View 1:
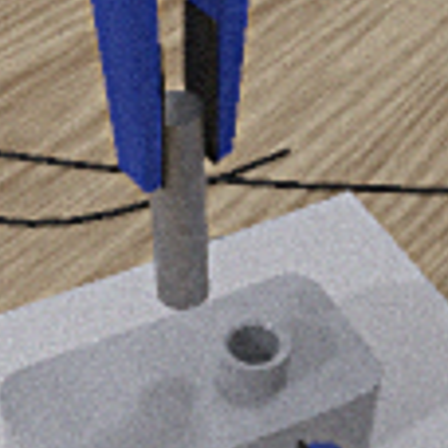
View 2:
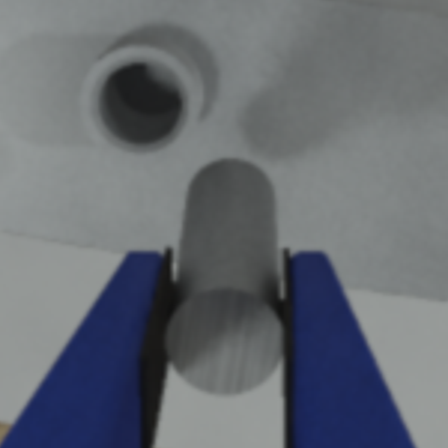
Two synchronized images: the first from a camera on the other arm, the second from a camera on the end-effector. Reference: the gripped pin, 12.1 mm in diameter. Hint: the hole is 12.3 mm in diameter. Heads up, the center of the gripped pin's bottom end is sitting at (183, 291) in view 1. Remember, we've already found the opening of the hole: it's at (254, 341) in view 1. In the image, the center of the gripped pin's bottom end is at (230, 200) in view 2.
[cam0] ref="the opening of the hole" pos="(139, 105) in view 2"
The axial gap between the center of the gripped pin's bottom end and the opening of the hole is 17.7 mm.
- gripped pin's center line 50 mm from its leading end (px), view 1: (172, 114)
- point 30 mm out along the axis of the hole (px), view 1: (259, 251)
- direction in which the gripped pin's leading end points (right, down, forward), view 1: [0.10, 0.81, 0.58]
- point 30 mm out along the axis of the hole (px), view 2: (119, 149)
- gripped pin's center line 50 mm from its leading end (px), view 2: (225, 336)
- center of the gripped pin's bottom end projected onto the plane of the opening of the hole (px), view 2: (233, 171)
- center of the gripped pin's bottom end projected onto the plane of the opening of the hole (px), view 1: (183, 342)

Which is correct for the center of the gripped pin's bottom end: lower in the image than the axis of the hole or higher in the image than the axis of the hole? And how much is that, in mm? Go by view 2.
lower, 10 mm

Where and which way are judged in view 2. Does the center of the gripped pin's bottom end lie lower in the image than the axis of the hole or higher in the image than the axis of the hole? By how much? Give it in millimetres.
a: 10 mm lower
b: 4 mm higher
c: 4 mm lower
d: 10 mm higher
a

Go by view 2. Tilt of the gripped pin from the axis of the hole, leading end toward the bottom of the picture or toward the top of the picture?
up

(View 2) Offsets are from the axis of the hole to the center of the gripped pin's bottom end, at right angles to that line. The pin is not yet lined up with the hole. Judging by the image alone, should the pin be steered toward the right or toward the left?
Toward the left

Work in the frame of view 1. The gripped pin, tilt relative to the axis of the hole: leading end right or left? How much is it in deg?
right, 1.9 deg

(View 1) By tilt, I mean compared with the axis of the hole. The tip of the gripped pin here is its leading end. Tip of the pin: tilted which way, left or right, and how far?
1.9° to the right
